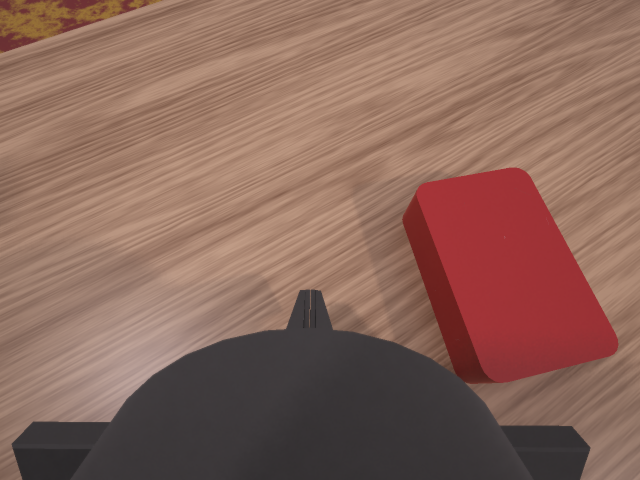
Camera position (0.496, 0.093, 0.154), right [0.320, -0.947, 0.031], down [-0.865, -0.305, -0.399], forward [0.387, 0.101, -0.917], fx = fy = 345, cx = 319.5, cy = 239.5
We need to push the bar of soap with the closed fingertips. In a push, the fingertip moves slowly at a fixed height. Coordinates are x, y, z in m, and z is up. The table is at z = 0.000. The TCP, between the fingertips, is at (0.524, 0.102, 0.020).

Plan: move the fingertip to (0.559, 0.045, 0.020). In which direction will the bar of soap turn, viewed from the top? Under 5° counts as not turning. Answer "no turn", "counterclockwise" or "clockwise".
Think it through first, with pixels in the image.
The push goes from (310, 306) to (468, 273).
In the image, it goes mostly right.
The center of mass is at (493, 270). Projected to the push's height, it's at (502, 264).
The push's line passes through the center of mass.
Pushing right, through the center of mass, slides it with almost no turn.
Answer: no turn
